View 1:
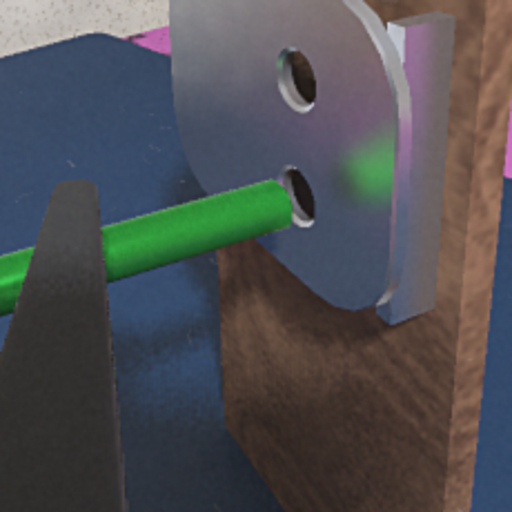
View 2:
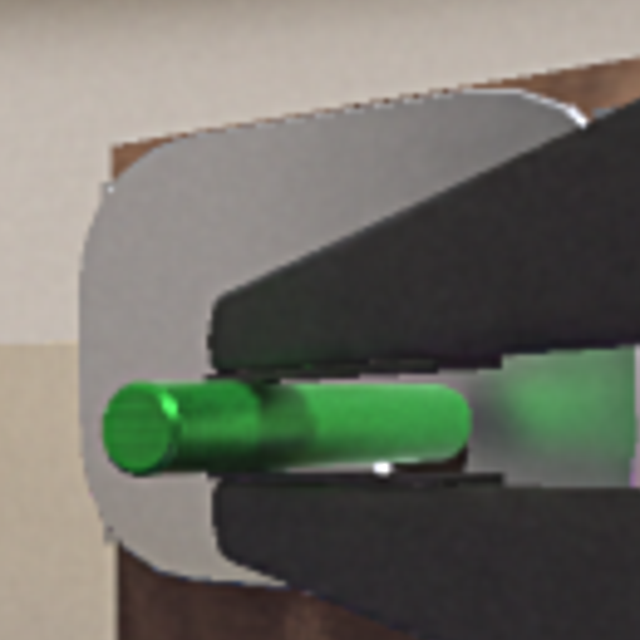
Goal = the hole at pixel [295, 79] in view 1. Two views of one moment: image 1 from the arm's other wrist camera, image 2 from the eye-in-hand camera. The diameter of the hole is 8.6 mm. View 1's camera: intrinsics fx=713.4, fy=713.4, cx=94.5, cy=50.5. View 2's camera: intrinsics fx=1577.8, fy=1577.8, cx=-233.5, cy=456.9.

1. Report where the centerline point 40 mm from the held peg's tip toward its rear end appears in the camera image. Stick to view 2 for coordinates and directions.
[200, 428]
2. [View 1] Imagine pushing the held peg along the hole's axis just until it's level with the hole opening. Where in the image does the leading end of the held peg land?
[313, 192]
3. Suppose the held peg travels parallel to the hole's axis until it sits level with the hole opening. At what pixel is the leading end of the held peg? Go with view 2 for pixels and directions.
[463, 421]
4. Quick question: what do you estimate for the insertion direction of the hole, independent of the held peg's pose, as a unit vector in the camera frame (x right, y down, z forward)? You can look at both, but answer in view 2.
[0.75, -0.03, 0.66]
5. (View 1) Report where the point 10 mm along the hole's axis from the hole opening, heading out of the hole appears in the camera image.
[237, 93]
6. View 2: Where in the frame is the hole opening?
[419, 254]
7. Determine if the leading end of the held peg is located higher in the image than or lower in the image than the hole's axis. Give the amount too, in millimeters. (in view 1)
Lower, 17 mm
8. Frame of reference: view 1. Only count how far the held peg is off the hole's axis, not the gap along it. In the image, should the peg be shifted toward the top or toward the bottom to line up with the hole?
Toward the top
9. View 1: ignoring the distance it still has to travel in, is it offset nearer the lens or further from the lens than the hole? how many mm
further from the lens, 5 mm
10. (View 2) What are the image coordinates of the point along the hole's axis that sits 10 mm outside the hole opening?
[369, 248]
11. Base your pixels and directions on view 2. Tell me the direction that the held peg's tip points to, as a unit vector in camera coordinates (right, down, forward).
[0.75, -0.03, 0.66]
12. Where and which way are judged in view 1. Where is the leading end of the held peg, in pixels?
[280, 202]
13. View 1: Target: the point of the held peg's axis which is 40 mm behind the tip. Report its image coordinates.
[21, 279]
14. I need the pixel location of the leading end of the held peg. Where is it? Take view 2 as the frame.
[436, 422]
